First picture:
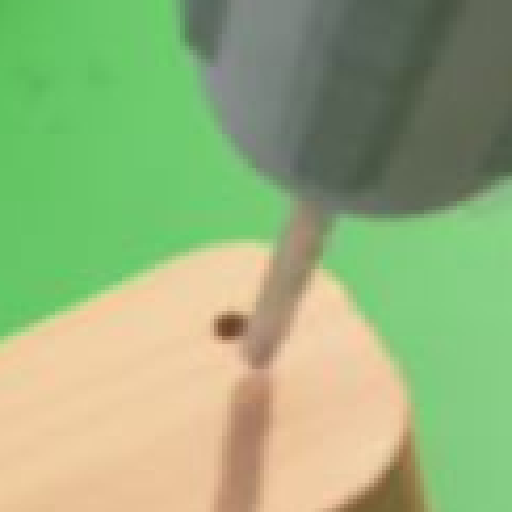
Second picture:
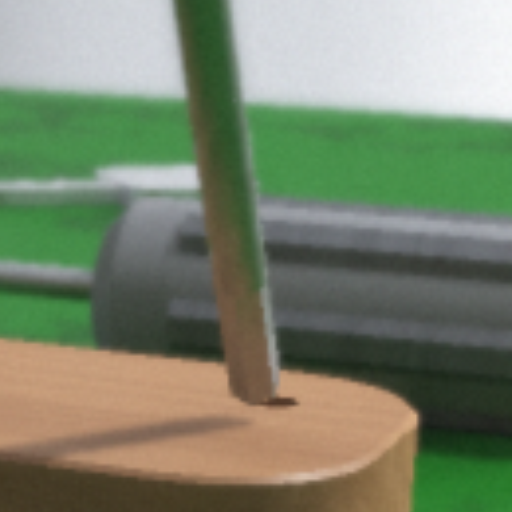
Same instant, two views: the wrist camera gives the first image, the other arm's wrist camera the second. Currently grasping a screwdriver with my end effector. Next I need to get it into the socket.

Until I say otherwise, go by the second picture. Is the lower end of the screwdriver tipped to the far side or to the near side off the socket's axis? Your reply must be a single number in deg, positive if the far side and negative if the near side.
+30
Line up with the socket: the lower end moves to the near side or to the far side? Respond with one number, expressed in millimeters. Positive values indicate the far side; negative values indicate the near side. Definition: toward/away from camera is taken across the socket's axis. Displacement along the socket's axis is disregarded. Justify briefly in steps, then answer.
The second picture: lower end at [255, 389], socket at [273, 401]
The first picture: lower end at [258, 352], socket at [231, 326]
Let g be the gap along the axis, d the offset away from the second picture's camera, and s the offset to the right in the second picture
s ≈ -1.3 mm
In the second picture it looks 0.7 mm out along the axis: 0.97 g + 0.23 d = 0.7
In the first picture it looks -2.8 mm out along the axis: 0.66 g + 0.66 d + 0.37 s = -2.8
Solving: g = 2.0 mm, d = -5.6 mm
Answer: +5.6
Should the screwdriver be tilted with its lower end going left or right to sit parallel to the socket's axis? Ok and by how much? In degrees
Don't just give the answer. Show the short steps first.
Lower end at [255, 389]
20 mm back along its center line: [223, 159]
If it were straight, that would be at [271, 97]
The difference has a component of 42.5 px left
At about 15.42 px/mm, that's 42.5 / 15.42 = 2.8 mm
Its rear end leans asin(2.8 / 20) = 8° that way, so its lower end points right
Answer: 8° left
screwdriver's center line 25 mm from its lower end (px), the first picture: [283, 286]
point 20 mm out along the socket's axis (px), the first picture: [188, 173]
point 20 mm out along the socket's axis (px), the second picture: [288, 119]
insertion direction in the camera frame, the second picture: [-0.03, 0.96, 0.26]
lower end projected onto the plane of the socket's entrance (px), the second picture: [254, 419]
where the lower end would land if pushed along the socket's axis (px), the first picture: [262, 367]
